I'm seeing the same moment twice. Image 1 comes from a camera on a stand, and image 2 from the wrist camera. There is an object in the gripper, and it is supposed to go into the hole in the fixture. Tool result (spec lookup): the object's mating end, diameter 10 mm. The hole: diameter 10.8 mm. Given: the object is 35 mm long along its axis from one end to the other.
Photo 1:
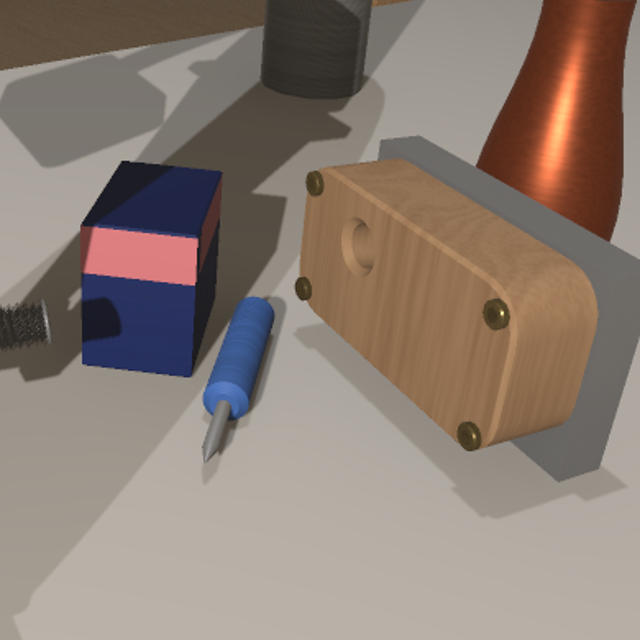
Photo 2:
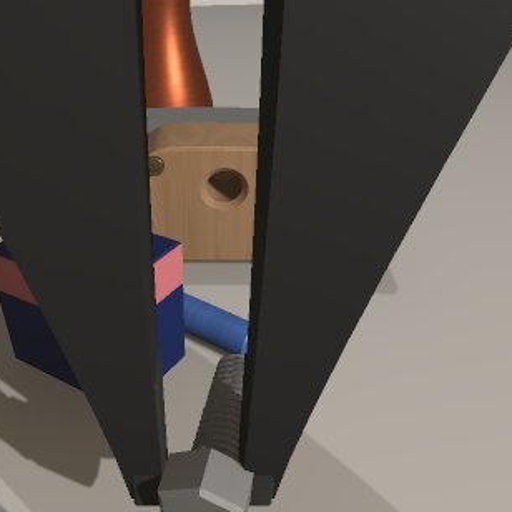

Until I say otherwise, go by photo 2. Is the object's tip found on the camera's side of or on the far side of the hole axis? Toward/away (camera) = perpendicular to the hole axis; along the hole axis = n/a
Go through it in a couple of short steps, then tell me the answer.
Photo 2: tip at x=240, y=368, hole at x=224, y=189
Photo 1: tip at x=49, y=321, hole at x=357, y=247
Let g be the gap along the axis, d the offset away from photo 2's camera, and s the offset to the right in photo 2
s ≈ 1.1 mm
In photo 2 it looks 37.0 mm out along the axis: 0.44 g + 0.9 d - 0.01 s = 37.0
In photo 1 it looks 64.6 mm out along the axis: 0.85 g + 0.23 d - 0.48 s = 64.6
Solving: g = 75.5 mm, d = 4.2 mm
Final answer: Far side
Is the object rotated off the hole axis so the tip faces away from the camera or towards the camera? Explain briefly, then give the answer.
If it were straight, the object would be seen about 43° from end-on
It's seen about 50° from end-on
Its back end leans 50 - 43 = 7° away from the camera, so its tip points towards the camera
Final answer: Towards
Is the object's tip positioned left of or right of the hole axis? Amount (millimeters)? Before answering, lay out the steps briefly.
Tip at x=240, y=368, hole at x=224, y=189
Gap along the axis ≈ 75.9 mm
Pushed straight in, it lands at x=228, y=201
Its miss has a component of 3.7 px right
Scale that way ≈ 3.37 px/mm
Offset = 3.7 / 3.37 = 1.1 mm
Final answer: 1.1 mm right
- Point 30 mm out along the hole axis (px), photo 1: x=245, y=266
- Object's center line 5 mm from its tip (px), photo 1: x=24, y=325
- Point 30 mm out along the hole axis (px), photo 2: x=227, y=238
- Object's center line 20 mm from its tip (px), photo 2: x=218, y=447
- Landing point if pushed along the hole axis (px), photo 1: x=358, y=265
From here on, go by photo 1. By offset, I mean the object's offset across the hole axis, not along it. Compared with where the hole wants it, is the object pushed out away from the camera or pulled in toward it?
Pushed out
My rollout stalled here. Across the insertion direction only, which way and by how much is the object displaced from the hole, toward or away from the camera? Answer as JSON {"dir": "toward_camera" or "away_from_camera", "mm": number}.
{"dir": "away_from_camera", "mm": 0.9}
